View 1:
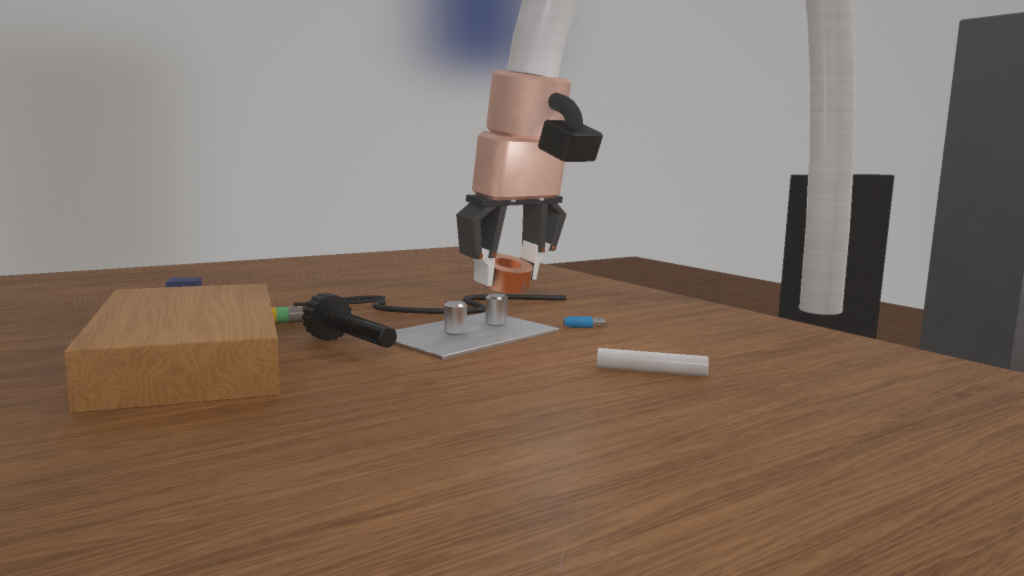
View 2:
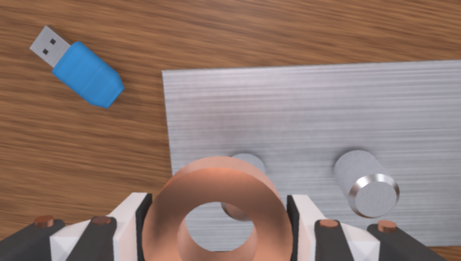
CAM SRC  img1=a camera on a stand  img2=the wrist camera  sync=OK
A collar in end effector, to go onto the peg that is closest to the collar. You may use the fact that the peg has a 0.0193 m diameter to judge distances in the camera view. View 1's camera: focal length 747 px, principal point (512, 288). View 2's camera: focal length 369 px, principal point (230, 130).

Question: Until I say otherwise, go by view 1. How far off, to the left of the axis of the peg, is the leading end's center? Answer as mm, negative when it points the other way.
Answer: -6
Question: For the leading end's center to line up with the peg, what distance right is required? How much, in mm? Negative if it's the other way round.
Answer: -6
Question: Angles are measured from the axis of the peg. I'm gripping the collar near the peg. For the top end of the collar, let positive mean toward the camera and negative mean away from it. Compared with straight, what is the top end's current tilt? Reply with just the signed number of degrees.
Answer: 10.4
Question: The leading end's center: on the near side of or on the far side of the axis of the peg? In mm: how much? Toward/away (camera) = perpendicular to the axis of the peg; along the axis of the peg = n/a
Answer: 7 mm to the far side
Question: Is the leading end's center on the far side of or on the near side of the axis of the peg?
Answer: Far side
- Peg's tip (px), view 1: (496, 295)
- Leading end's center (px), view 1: (503, 283)
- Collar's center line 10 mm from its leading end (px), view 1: (505, 273)
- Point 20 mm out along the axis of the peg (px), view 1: (497, 273)
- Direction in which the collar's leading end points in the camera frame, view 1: [-0.19, 0.92, 0.35]
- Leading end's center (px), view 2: (219, 219)
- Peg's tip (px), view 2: (245, 202)
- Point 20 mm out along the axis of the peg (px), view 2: (246, 234)
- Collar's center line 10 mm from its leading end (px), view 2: (218, 229)
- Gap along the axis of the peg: 9 mm
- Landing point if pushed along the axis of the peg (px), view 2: (220, 205)
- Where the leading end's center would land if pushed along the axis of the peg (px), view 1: (503, 293)
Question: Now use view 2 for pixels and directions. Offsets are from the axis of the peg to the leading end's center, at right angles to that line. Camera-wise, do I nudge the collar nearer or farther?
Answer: nearer
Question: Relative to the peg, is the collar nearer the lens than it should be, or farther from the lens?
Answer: Farther
